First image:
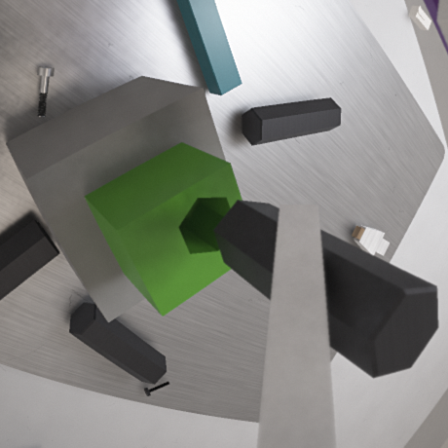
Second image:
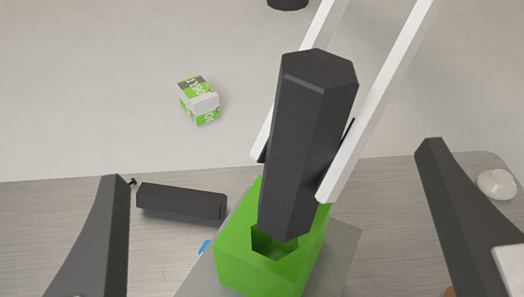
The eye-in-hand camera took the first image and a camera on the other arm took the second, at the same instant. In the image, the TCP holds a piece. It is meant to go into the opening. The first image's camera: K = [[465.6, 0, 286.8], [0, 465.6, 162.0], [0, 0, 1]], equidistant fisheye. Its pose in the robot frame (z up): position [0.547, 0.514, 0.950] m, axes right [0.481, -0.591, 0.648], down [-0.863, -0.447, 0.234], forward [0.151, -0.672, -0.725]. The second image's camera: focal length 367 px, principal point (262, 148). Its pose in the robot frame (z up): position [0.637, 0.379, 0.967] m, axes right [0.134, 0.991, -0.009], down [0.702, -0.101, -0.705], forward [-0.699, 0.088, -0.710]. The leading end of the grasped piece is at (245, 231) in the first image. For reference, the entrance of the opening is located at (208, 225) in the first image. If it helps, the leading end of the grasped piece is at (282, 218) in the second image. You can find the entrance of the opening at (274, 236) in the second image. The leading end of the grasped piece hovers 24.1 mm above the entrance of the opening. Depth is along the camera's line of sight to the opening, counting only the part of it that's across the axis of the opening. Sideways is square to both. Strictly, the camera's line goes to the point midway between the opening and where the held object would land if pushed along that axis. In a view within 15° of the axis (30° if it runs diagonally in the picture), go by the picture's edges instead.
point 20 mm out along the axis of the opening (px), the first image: (236, 243)
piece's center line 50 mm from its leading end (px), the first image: (333, 288)
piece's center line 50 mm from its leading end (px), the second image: (302, 136)
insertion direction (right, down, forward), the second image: [0.01, 0.70, 0.71]
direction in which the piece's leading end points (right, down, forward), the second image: [-0.11, 0.73, 0.68]
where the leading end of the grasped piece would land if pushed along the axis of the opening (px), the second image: (281, 245)
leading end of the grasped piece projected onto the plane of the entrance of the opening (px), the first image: (210, 211)

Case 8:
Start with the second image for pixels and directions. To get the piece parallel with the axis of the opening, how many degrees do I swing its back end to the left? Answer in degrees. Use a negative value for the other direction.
7

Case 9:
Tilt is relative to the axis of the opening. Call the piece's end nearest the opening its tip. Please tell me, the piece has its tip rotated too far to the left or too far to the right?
Too far to the left.

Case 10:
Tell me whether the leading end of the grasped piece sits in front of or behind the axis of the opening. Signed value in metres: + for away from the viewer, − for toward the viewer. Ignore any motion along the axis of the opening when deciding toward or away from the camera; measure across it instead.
-0.005

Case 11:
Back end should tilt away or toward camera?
toward

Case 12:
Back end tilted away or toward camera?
away

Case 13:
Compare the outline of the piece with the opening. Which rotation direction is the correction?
Counterclockwise
